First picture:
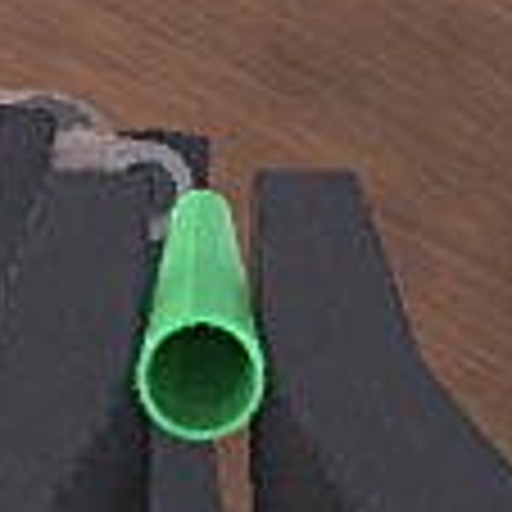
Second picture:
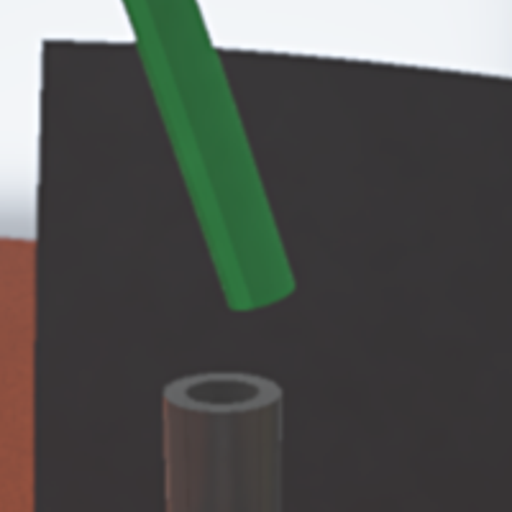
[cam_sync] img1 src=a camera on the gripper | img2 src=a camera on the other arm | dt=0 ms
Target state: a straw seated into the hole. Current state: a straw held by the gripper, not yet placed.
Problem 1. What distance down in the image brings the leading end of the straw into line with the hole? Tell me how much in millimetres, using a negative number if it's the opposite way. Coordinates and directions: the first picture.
-1.6
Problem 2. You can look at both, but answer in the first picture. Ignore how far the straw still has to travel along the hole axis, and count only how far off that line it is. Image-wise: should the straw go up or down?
Up
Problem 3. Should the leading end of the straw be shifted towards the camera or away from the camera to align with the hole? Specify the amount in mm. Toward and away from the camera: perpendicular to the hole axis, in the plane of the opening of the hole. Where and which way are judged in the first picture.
4.0 mm towards
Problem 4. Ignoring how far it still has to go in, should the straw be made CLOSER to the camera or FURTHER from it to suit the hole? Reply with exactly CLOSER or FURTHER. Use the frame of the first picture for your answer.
CLOSER
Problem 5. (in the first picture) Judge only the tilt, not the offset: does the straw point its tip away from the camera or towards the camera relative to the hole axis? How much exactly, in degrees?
17.5 deg away
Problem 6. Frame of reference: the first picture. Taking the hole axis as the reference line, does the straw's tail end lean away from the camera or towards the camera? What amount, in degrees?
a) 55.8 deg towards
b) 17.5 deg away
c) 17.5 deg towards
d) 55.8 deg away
c
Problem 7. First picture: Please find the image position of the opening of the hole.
x=145, y=191
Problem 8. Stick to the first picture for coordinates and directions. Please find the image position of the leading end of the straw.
x=201, y=218
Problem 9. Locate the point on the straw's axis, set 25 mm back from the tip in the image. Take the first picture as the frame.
x=201, y=234
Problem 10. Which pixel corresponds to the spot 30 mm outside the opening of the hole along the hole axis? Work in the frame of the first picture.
x=227, y=209
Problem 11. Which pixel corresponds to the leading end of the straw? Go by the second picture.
x=262, y=295
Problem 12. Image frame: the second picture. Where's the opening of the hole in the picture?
x=222, y=391
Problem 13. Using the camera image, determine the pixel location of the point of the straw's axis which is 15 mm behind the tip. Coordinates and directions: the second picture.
x=211, y=148
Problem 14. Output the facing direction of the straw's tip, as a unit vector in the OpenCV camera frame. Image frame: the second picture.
[0.32, 0.83, 0.45]
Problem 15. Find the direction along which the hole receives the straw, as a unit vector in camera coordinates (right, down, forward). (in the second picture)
[0.02, 0.90, 0.44]
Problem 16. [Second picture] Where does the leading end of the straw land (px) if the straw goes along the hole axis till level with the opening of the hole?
x=262, y=397
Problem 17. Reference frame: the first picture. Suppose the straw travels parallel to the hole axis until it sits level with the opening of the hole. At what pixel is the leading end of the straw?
x=174, y=211
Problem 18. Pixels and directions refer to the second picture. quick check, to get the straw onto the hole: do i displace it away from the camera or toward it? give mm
away from the camera, 1.8 mm
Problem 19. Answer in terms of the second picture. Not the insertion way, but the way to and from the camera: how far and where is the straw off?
1.8 mm too close to the camera
